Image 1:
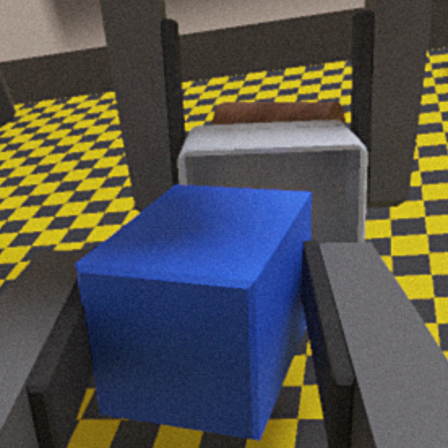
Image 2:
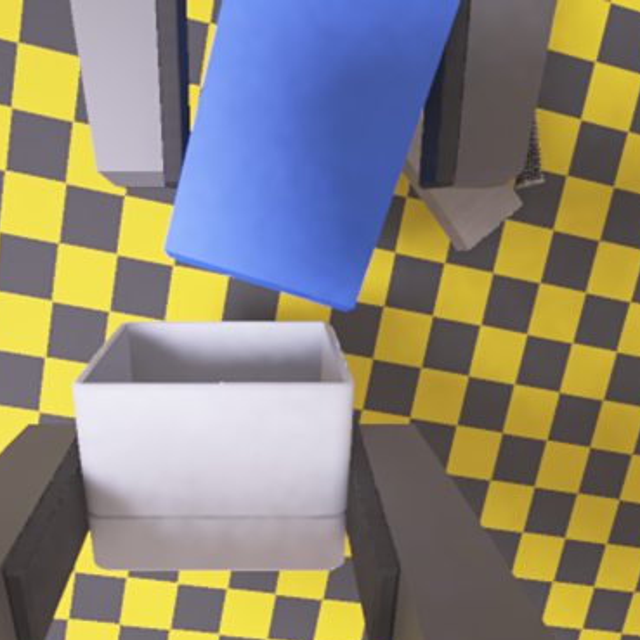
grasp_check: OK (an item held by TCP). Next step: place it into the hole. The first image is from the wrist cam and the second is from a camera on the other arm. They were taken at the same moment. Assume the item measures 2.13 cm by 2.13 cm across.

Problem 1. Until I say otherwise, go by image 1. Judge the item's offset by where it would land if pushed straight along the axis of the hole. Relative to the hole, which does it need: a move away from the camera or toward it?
away
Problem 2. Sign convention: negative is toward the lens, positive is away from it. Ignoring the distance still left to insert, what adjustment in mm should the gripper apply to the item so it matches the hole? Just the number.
1.0
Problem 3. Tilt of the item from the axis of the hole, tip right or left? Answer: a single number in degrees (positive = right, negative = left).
16.9
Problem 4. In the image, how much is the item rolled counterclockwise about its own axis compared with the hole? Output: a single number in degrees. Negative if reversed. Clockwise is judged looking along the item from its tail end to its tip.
-0.9
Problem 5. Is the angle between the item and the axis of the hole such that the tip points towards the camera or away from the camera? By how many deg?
towards, 2.1°
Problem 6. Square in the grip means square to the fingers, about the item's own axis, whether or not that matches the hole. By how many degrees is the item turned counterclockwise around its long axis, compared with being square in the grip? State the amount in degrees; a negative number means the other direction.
0.5
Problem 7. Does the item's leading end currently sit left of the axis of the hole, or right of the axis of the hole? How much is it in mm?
left, 5.1 mm
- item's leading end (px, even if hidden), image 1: (245, 251)
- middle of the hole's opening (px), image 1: (274, 236)
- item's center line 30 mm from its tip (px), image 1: (174, 347)
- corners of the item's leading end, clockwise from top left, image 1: (181, 187), (307, 194), (306, 313), (190, 300)
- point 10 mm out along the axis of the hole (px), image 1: (277, 256)
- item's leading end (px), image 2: (259, 274)
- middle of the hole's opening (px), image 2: (219, 348)
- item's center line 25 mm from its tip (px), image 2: (324, 49)
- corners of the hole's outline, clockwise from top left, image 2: (127, 322), (323, 322), (344, 382), (81, 382)
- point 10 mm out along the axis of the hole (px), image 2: (217, 268)
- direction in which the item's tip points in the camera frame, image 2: [-0.29, 0.89, 0.35]
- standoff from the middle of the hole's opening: 9.4 mm
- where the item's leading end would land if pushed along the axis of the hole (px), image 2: (259, 349)
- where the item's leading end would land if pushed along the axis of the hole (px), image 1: (244, 233)
